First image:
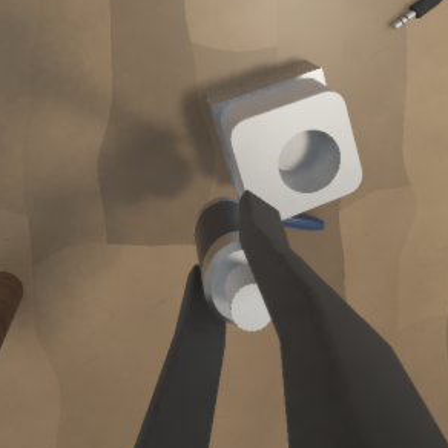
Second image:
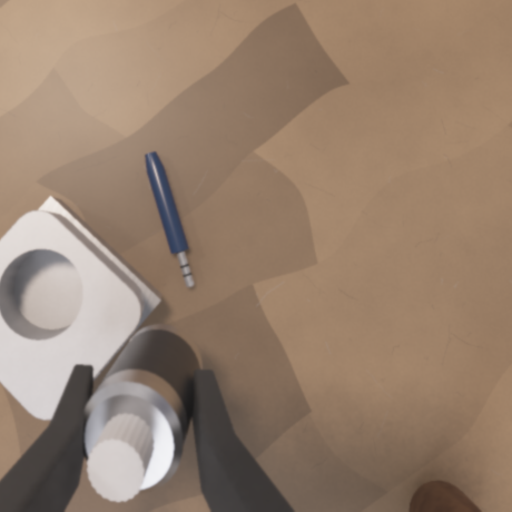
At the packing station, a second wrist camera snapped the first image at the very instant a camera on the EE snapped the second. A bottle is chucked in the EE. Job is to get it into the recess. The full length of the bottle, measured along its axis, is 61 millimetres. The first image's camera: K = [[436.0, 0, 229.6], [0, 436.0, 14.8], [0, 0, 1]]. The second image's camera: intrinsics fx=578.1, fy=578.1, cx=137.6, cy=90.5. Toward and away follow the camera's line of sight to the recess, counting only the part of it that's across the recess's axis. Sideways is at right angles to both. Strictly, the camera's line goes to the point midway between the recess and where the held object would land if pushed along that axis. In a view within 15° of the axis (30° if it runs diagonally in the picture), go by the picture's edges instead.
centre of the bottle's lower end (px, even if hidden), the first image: (223, 226)
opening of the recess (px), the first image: (309, 161)
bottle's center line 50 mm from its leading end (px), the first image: (245, 287)
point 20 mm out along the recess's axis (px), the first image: (329, 184)
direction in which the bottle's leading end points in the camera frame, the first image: [-0.15, 0.11, 0.98]
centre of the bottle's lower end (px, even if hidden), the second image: (163, 363)
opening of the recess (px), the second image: (39, 293)
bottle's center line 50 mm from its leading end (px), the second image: (127, 444)
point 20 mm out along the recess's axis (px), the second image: (25, 300)
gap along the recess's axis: 2.3 mm
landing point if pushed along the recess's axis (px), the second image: (163, 361)
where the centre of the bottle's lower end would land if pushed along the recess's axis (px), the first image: (222, 223)
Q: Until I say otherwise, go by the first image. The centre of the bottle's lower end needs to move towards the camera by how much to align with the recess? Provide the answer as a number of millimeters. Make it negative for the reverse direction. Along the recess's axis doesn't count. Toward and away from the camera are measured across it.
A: 2.8
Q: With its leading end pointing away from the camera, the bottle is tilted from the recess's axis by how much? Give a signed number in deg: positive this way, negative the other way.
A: 12
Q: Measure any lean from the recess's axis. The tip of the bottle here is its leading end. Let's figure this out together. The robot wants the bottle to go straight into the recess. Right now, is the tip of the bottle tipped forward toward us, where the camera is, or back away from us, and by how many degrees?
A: Back away from us, 12 degrees.
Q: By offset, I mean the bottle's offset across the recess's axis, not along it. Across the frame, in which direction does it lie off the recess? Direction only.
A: left
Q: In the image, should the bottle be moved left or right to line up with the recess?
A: Right
